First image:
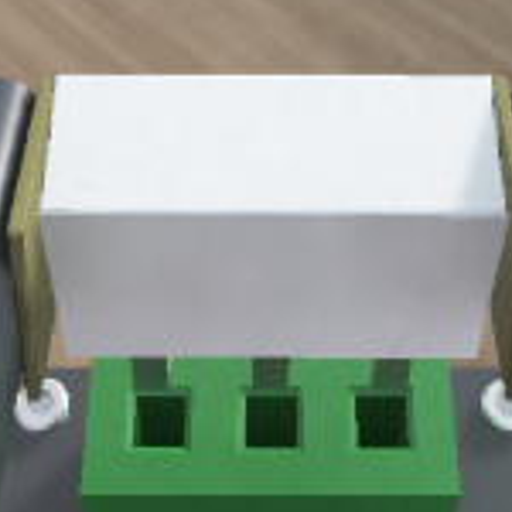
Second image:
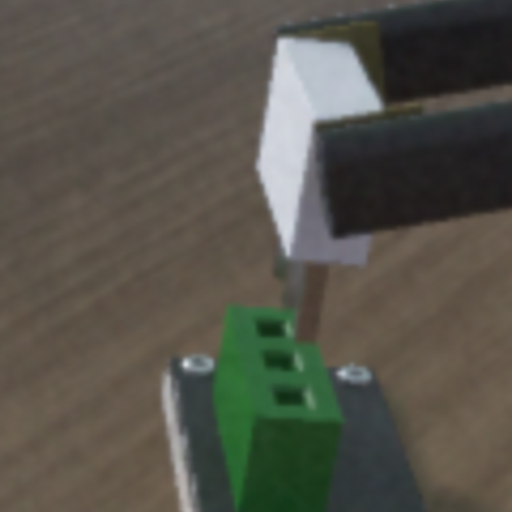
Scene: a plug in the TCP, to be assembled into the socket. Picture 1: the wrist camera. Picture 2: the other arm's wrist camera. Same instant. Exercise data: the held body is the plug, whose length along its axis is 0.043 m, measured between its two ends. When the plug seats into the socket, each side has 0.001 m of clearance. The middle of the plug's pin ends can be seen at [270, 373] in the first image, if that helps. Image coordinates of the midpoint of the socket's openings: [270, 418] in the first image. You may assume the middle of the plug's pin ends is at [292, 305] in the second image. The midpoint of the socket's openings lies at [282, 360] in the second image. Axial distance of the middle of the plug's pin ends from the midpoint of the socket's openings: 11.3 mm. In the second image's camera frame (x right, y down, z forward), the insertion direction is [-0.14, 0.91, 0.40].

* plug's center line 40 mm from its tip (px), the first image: [273, 162]
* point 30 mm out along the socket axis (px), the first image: [271, 283]
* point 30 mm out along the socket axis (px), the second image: [308, 210]
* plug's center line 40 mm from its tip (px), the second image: [329, 97]
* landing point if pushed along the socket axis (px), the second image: [282, 360]
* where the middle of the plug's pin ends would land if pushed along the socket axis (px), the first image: [270, 419]
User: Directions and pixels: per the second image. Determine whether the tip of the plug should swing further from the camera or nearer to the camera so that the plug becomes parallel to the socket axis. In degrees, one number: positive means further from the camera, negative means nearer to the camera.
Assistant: 0
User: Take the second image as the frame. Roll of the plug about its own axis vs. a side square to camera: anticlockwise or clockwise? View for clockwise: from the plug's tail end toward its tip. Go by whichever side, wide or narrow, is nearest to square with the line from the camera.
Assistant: anticlockwise
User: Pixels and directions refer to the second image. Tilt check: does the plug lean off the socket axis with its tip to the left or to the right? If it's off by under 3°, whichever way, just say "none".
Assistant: none
